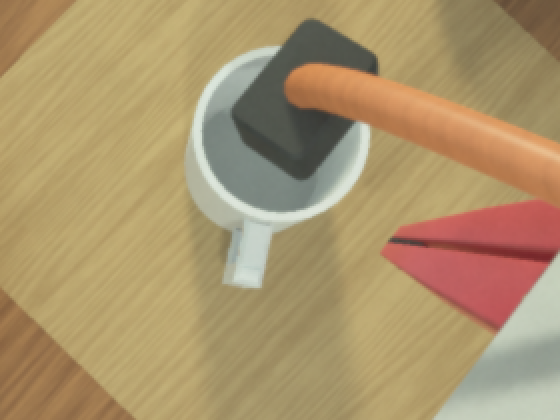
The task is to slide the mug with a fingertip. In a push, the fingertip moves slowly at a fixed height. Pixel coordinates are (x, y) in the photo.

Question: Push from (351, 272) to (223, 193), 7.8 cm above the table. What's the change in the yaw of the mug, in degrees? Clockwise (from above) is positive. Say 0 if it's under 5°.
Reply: 31
